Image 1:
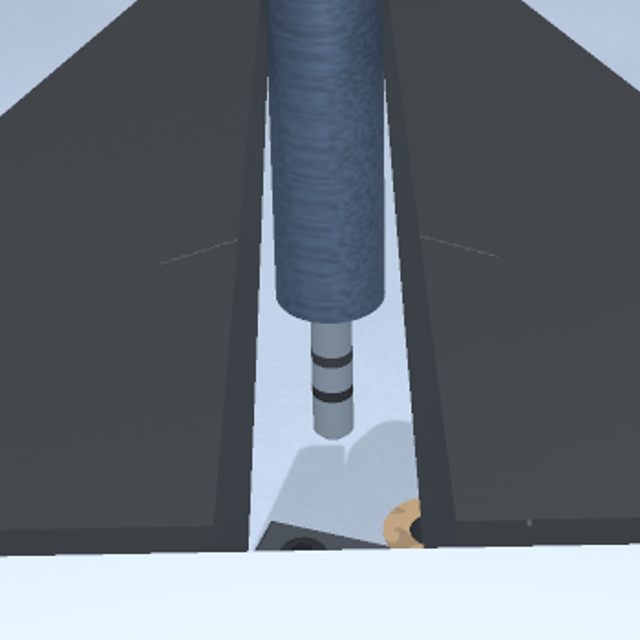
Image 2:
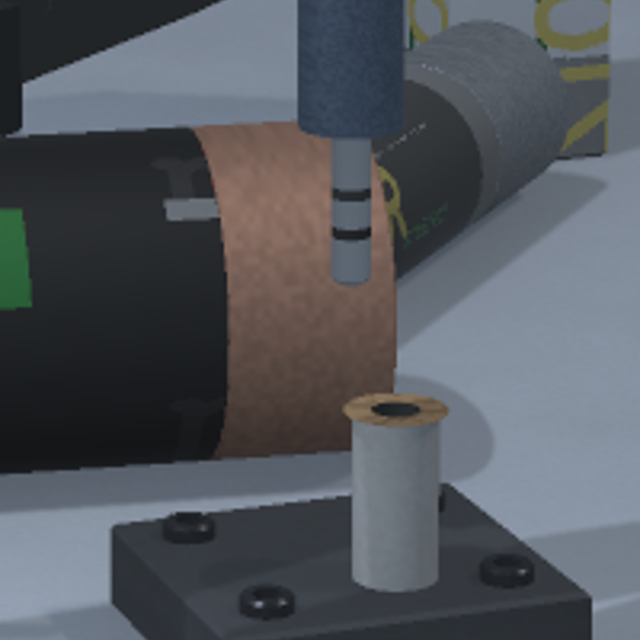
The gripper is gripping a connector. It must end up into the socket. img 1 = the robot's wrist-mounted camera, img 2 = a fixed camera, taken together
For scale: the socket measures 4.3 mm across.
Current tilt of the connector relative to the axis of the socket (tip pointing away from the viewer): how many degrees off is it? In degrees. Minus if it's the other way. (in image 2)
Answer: 0.0
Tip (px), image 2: (350, 282)
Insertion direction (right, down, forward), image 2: [0.01, 0.97, 0.23]
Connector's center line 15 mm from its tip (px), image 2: (351, 114)
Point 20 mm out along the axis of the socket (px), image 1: (435, 337)
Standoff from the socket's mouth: 0.0089 m
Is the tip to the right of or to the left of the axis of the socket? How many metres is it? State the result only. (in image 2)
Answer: 0.0039 m left
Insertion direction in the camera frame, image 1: [0.02, 0.92, 0.39]
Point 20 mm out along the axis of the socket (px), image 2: (397, 183)
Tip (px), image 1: (333, 431)
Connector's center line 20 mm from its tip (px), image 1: (329, 230)
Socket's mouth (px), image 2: (396, 410)
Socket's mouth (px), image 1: (434, 530)
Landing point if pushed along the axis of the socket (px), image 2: (350, 380)
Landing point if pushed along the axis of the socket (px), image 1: (335, 514)
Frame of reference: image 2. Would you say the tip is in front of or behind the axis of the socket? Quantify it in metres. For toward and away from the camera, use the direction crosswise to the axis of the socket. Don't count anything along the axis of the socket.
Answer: 0.0080 m behind
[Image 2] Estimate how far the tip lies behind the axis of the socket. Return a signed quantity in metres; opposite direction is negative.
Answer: 0.0080
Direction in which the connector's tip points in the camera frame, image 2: [0.01, 0.97, 0.23]
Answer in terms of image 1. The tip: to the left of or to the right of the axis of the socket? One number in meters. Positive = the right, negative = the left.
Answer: -0.0087
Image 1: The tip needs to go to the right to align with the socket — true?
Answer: Yes
